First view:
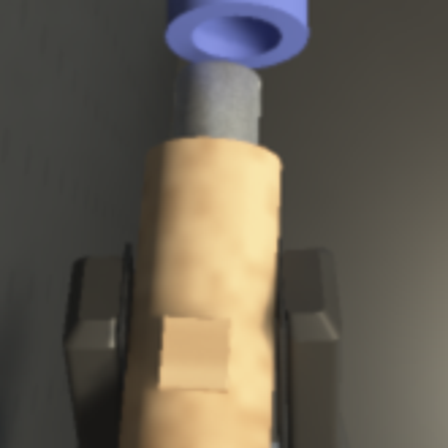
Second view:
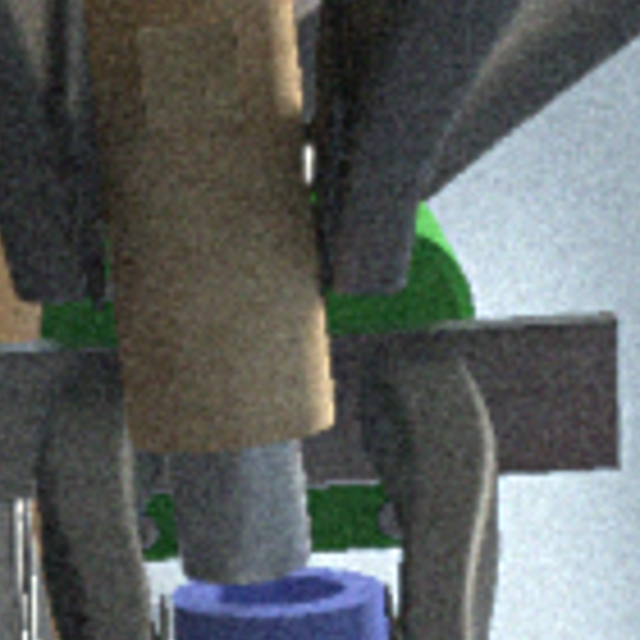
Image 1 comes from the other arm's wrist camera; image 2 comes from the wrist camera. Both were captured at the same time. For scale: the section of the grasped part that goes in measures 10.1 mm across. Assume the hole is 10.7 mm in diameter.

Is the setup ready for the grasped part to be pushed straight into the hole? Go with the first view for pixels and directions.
Not yet. Tilt the grasped part's back end 3.0° right and 2.5° toward the camera, pivoting on its tip. Move the grasped part 2 mm right and 5 mm toward the camera. Then guide it straight in.
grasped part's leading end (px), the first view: [218, 77]
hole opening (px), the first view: [236, 37]
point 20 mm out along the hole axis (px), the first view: [237, 198]
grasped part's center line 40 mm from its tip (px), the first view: [195, 428]
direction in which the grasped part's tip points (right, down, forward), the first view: [0.05, -0.87, 0.48]
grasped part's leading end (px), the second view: [246, 567]
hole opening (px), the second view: [276, 590]
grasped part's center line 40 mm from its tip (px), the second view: [189, 43]
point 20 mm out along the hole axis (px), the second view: [263, 337]
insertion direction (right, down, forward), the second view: [0.05, 1.00, 0.05]
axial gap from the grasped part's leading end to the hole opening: 3 mm
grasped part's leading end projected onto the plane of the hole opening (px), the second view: [248, 605]
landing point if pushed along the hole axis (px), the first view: [218, 55]
